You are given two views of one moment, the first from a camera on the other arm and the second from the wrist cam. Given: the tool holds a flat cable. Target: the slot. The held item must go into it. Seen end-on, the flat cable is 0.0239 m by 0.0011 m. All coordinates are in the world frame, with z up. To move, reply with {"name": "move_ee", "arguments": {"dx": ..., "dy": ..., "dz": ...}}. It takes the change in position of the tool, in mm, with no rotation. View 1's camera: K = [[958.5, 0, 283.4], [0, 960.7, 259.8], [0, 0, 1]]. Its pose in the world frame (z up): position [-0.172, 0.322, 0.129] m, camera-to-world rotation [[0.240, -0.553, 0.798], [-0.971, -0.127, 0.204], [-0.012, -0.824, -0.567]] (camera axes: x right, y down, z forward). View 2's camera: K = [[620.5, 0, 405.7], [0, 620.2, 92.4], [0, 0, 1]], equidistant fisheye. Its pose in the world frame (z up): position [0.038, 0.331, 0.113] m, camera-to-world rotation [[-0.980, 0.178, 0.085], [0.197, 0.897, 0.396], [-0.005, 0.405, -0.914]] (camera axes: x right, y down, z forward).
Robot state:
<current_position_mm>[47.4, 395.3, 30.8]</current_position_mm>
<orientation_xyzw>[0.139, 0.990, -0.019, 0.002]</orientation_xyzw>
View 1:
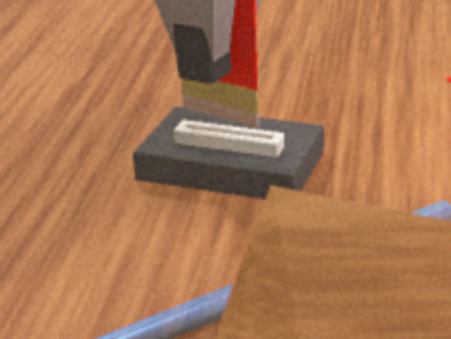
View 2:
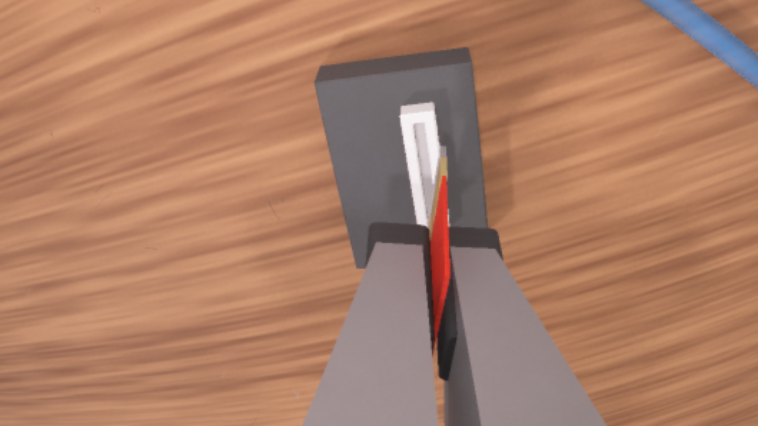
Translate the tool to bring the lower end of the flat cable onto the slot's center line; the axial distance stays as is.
{"name": "move_ee", "arguments": {"dx": 0.8, "dy": -1.8, "dz": 0.0}}
